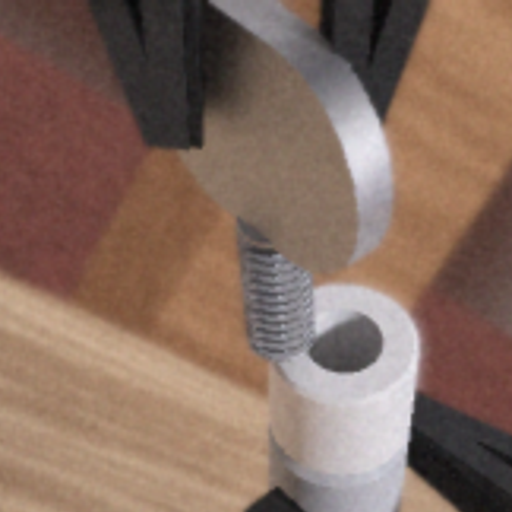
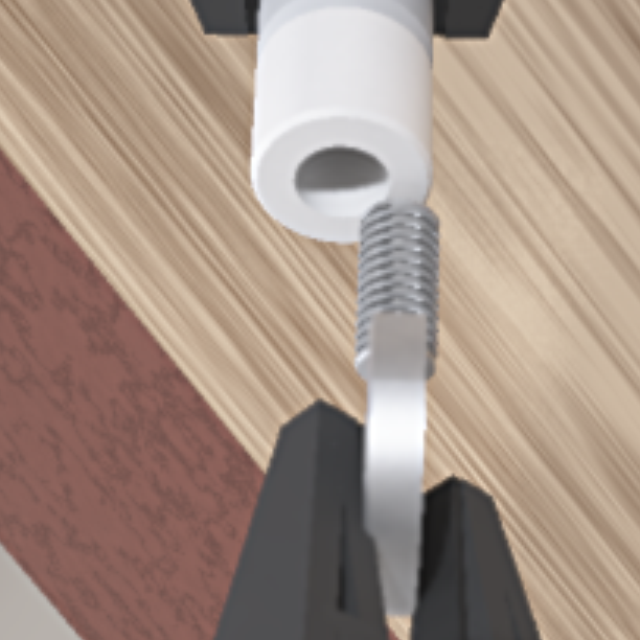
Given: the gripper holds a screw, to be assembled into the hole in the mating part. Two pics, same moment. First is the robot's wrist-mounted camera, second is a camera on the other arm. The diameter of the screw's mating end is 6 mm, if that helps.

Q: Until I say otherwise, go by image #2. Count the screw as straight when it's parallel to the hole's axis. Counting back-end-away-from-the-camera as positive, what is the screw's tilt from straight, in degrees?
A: 6 degrees
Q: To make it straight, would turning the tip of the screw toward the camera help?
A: No
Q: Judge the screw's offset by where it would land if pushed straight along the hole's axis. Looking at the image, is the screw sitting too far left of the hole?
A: No
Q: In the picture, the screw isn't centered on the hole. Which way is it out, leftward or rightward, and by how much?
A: Rightward, 4 mm
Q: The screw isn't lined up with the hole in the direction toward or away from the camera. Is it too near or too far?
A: Too far
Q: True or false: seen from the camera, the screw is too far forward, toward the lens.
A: False
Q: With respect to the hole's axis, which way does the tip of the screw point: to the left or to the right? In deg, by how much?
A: 1° right
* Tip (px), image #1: x=281, y=338
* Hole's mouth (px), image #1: x=343, y=341
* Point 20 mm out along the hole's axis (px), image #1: x=354, y=143
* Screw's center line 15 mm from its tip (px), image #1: x=269, y=182
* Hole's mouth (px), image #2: x=342, y=182
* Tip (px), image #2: x=399, y=222
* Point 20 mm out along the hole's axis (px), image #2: x=335, y=421
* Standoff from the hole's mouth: 0 mm
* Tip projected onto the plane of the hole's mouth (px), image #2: x=399, y=217
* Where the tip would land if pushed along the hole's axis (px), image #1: x=281, y=342
